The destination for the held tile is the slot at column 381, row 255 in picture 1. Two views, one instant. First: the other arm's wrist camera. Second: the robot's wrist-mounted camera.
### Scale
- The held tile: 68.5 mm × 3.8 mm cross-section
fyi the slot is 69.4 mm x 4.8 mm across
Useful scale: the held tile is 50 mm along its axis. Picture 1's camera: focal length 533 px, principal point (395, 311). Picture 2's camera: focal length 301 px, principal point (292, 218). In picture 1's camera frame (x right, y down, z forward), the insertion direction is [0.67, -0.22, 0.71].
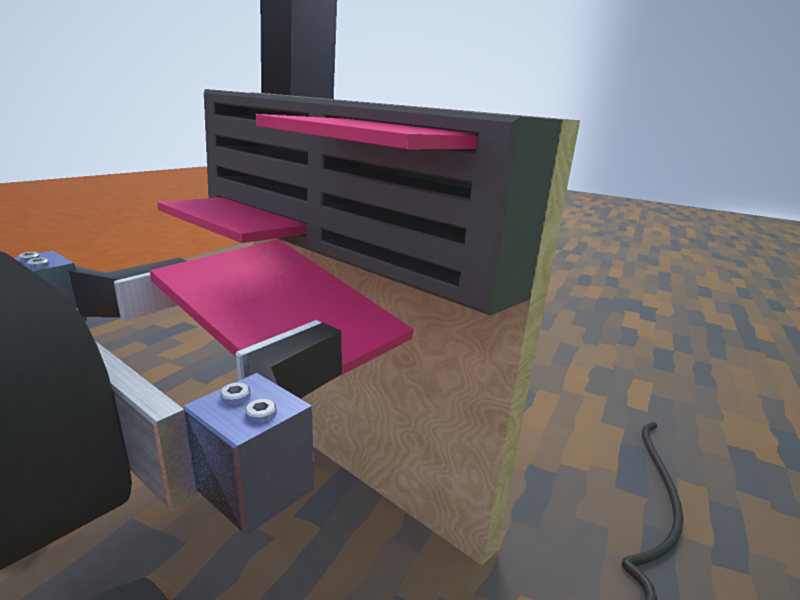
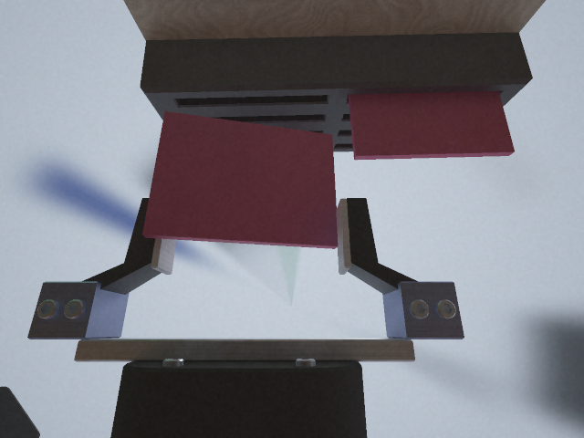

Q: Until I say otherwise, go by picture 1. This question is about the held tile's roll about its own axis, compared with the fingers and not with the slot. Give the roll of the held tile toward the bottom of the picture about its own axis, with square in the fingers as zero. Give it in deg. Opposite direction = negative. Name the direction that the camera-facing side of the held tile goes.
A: 13

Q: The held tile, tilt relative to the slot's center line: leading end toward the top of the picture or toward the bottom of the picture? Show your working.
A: Leading end at (340, 284)
50 mm back along its center line: (211, 329)
If it were straight, that would be at (208, 316)
The difference has a component of 13.7 px toward the bottom of the picture
At about 3.53 px/mm, that's 13.7 / 3.53 = 3.9 mm
Its rear end leans asin(3.9 / 50) = 4° that way, so its leading end points toward the top of the picture
Final answer: Up

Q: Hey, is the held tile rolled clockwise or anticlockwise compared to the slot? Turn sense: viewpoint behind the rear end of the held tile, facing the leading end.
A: Clockwise

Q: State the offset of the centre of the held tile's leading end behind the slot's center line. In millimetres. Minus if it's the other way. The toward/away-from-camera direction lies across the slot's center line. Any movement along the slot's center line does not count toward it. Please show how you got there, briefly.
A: Picture 1: leading end at (340, 284), slot at (381, 255)
Picture 2: leading end at (252, 126), slot at (252, 101)
Let g be the gap along the axis, d the offset away from picture 1's camera, and s the offset downward in picture 1
s ≈ 7.1 mm
In picture 1 it looks 16.3 mm out along the axis: 0.71 g + 0.71 d - 0.02 s = 16.3
In picture 2 it looks 9.6 mm out along the axis: 0.79 g - 0.31 d - 0.52 s = 9.6
Solving: g = 18.6 mm, d = 4.5 mm
Final answer: 4.5
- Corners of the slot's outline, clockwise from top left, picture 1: (320, 229), (459, 272), (457, 286), (320, 240)
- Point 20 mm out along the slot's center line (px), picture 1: (341, 263)
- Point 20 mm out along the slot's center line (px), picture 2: (251, 139)
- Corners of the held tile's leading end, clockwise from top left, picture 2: (164, 110), (332, 134), (329, 139), (166, 117)
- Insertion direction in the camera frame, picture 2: [-0.03, -0.96, 0.28]
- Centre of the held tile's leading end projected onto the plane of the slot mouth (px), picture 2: (253, 88)
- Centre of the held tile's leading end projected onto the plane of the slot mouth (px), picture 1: (377, 275)

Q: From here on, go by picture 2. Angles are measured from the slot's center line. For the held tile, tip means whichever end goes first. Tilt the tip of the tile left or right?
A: Left
